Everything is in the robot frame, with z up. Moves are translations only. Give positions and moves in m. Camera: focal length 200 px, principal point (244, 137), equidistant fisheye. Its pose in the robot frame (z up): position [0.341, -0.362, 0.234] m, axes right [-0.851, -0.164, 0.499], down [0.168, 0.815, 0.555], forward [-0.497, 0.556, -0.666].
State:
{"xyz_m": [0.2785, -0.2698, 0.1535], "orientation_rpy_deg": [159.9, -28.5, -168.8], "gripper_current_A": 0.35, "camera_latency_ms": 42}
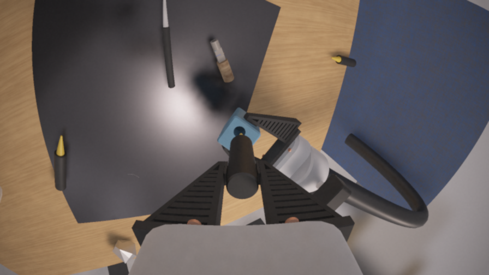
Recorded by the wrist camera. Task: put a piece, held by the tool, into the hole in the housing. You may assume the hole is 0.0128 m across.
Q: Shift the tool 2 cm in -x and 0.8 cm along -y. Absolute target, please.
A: [0.2585, -0.2778, 0.1535]
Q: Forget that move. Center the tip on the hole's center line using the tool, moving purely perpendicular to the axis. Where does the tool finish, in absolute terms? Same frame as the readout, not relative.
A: [0.2804, -0.2679, 0.1529]
